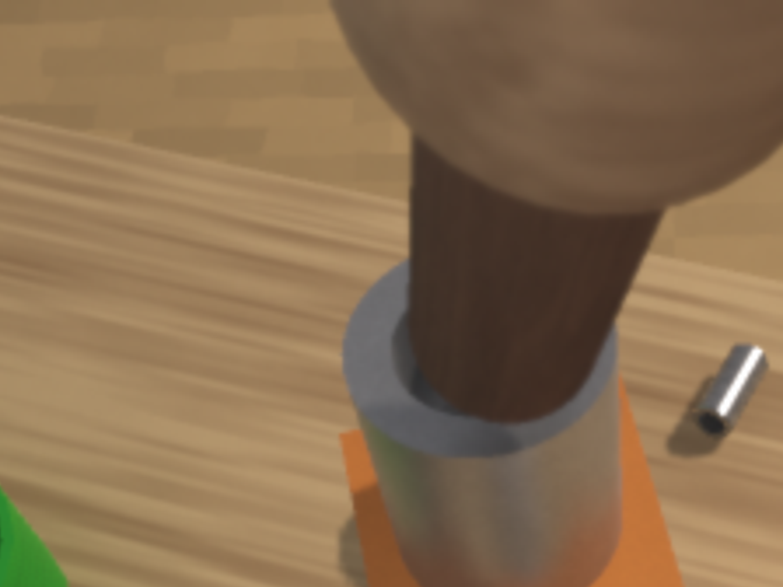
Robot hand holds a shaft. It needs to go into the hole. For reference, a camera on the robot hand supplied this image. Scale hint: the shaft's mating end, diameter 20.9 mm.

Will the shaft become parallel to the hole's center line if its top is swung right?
No
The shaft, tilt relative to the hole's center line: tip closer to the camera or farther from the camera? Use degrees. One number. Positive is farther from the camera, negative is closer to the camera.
24
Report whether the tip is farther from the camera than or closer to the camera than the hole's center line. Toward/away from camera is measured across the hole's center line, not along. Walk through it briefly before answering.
Tip at [505, 326], hole at [479, 344]
Gap along the axis ≈ 10.9 mm
Pushed straight in, it lands at [515, 395]
Its miss has a component of 56.3 px closer to the camera
Scale that way ≈ 6.85 px/mm
Offset = 56.3 / 6.85 = 8.2 mm
Final answer: Closer
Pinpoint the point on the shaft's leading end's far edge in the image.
[495, 227]
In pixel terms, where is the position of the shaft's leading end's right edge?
[600, 316]
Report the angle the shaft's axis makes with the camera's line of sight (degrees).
21
